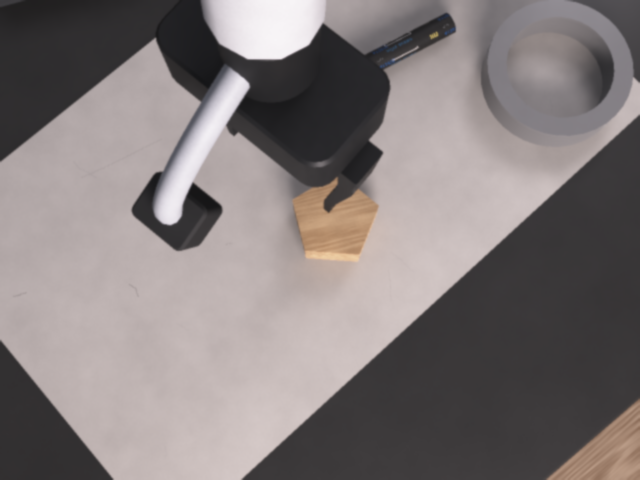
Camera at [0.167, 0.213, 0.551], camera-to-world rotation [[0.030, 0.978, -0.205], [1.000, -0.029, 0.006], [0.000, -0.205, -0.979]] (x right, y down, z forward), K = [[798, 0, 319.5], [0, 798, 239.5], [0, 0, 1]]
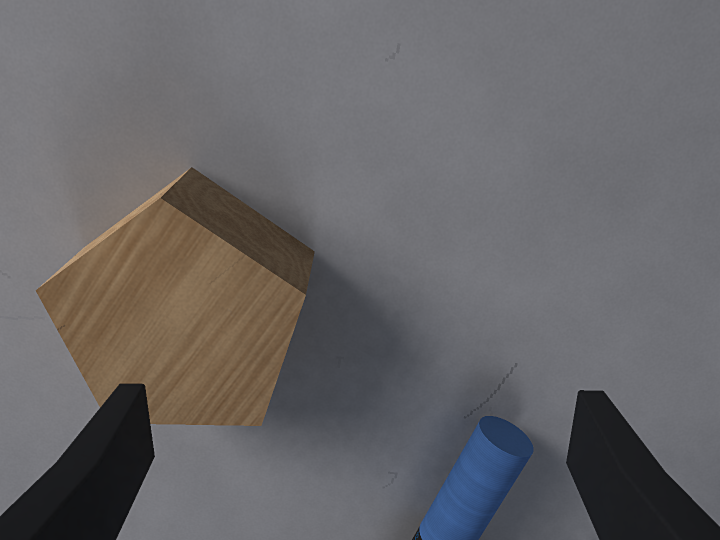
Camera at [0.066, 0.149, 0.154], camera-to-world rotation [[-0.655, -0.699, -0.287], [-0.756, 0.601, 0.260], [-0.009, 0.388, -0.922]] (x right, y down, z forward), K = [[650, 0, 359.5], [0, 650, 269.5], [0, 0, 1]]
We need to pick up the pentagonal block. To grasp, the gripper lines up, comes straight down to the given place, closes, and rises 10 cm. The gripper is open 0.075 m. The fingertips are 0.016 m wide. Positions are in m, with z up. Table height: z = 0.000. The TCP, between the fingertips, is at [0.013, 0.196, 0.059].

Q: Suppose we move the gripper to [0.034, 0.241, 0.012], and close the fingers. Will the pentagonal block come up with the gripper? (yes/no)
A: yes

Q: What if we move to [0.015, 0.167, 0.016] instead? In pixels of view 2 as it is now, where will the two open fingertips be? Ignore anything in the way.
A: [287, 234] and [620, 238]

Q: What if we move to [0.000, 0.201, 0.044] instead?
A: [202, 431] and [564, 437]

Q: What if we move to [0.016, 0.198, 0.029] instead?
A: [172, 338] and [514, 343]
